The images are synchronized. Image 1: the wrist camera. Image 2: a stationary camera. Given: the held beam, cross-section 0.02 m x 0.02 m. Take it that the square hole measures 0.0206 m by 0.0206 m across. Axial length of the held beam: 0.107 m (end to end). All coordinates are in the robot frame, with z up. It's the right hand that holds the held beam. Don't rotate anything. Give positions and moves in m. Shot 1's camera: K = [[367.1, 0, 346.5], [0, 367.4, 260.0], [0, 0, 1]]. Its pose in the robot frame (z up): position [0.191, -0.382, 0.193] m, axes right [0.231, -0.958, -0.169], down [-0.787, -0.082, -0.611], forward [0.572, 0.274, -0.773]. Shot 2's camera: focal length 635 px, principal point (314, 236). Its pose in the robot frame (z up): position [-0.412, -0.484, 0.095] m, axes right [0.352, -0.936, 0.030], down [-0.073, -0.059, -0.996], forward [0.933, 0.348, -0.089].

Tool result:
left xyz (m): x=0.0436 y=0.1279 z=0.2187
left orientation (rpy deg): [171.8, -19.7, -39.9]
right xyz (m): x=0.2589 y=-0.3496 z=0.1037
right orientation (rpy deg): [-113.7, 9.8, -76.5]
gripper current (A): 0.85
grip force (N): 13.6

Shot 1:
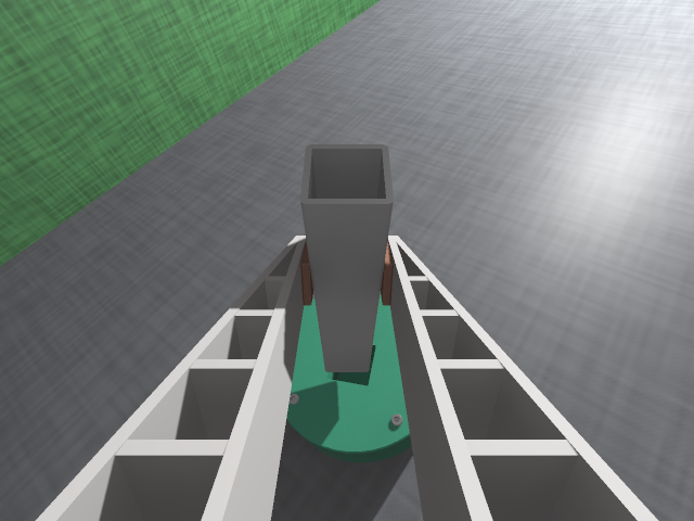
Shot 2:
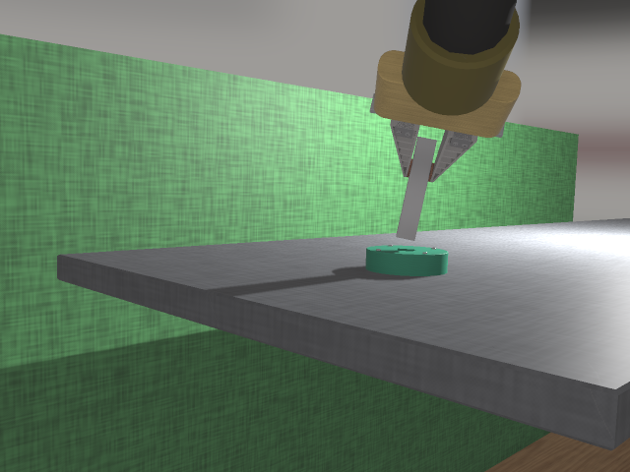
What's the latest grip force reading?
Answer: 13.6 N
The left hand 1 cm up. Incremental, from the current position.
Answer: x=0.0000 y=0.0000 z=0.0100
